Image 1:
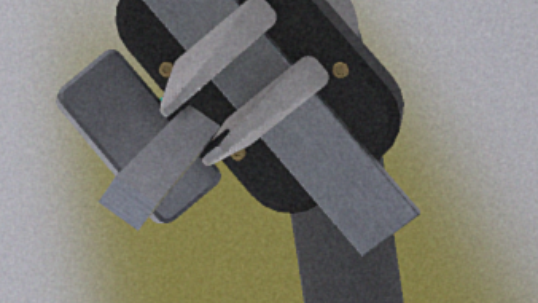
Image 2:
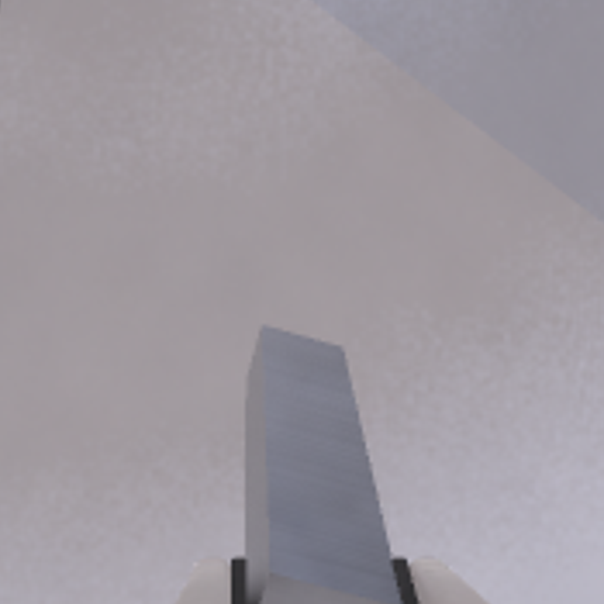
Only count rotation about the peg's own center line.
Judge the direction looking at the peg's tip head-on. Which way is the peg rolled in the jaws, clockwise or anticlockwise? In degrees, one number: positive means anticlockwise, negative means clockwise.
15
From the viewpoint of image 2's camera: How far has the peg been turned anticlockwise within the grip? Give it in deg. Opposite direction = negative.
-15
